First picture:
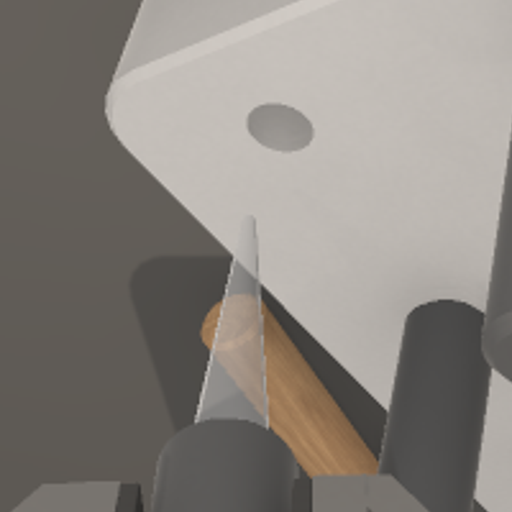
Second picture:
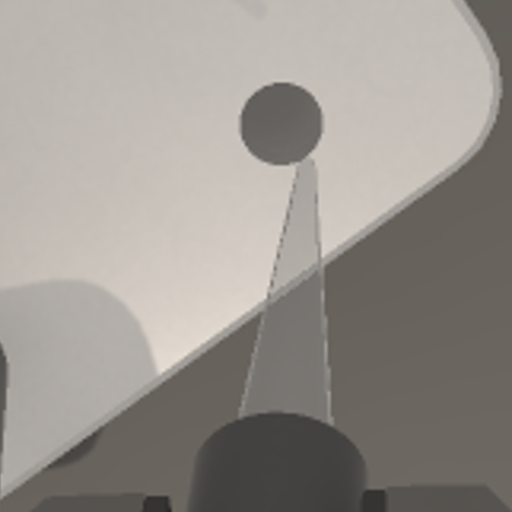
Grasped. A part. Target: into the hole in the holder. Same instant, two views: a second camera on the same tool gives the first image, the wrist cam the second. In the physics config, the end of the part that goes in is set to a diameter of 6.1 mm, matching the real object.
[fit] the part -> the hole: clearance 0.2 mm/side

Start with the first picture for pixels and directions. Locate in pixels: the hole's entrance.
(280, 128)
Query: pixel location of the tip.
(249, 220)
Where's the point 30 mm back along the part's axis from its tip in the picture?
(231, 429)
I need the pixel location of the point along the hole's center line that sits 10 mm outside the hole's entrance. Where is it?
(258, 205)
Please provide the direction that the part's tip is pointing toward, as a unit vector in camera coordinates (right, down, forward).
[0.00, -0.56, 0.83]
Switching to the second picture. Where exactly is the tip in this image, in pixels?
(306, 163)
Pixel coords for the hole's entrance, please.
(281, 124)
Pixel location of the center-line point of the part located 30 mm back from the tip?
(284, 427)
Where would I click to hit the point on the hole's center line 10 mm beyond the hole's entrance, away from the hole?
(297, 149)
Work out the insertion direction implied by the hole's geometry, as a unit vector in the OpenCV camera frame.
[-0.18, -0.26, 0.95]
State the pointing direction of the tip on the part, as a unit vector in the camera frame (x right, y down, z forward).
[0.00, -0.56, 0.83]
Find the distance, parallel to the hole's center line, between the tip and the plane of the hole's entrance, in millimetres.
12.4 mm
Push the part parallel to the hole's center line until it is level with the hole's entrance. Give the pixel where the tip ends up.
(286, 131)
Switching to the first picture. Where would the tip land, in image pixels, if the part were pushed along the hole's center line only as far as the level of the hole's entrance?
(276, 123)
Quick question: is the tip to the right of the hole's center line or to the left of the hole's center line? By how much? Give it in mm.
Left, 0.5 mm
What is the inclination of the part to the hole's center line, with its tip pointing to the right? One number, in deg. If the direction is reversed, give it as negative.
-6
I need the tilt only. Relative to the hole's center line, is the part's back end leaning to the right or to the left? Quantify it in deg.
Right, 6°
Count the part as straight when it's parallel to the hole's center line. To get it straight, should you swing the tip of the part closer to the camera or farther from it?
closer
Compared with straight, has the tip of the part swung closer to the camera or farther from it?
farther
